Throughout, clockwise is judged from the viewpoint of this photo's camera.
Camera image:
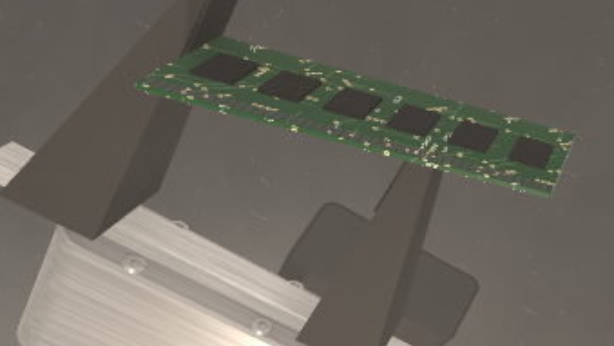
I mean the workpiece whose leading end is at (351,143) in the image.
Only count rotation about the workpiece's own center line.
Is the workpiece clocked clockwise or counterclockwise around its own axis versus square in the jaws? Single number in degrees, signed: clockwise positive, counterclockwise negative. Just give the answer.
-20.7
